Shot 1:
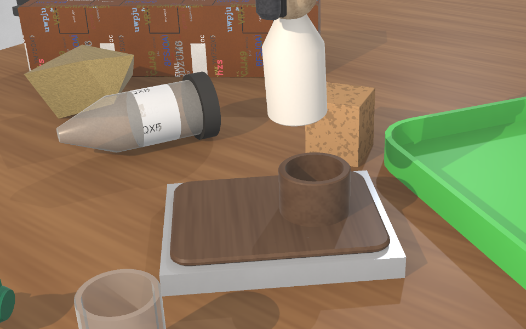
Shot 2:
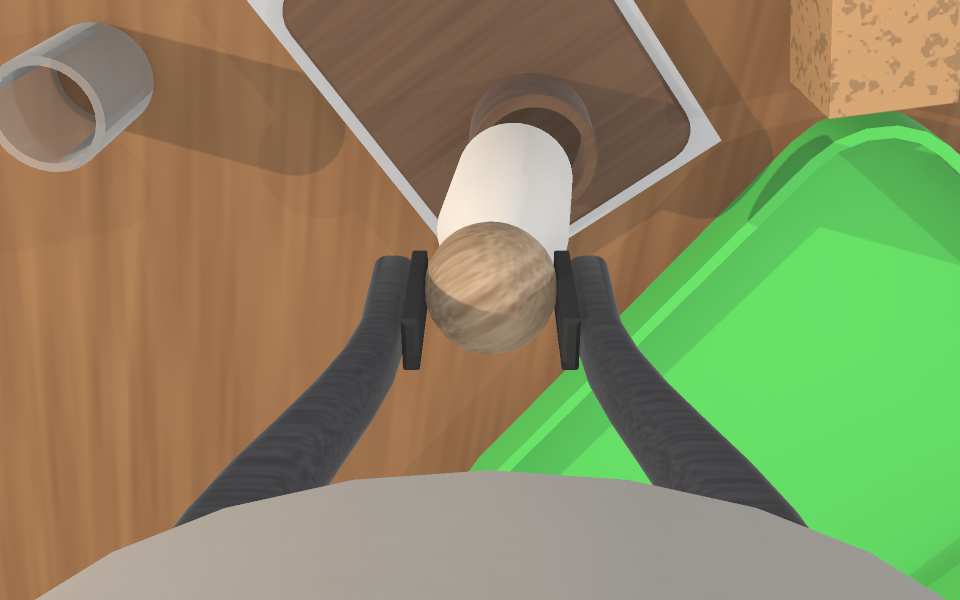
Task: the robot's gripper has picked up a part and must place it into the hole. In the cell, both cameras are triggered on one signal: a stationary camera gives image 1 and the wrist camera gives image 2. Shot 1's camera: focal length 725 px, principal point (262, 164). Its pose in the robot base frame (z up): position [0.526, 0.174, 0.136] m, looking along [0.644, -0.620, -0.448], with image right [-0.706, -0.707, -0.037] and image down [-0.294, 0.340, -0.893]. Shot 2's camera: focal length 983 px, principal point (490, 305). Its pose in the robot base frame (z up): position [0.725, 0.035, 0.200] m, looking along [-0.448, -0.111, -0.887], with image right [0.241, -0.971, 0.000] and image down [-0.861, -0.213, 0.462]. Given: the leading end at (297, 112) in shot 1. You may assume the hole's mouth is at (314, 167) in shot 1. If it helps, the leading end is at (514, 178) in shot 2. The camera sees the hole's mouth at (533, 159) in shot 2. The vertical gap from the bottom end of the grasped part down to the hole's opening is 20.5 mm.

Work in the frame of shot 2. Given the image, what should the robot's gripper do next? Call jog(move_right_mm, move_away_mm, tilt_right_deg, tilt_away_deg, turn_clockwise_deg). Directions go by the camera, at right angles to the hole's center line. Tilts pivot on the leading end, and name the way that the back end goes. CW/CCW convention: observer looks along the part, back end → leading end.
jog(3.5, 4.3, 6, 0, 0)
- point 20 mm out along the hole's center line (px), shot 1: (314, 112)
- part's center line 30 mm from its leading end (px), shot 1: (291, 23)
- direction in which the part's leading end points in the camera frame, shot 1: [0.08, 0.85, 0.52]
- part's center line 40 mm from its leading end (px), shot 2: (491, 287)
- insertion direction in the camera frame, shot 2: [0.00, -0.46, 0.89]
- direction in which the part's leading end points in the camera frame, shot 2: [0.10, -0.47, 0.88]
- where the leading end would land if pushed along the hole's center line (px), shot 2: (512, 139)
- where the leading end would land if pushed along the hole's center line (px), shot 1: (298, 169)

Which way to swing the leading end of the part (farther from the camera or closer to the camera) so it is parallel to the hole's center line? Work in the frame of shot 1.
closer

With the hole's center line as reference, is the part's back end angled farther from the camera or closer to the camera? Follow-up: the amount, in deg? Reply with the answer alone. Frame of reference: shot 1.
closer, 5°
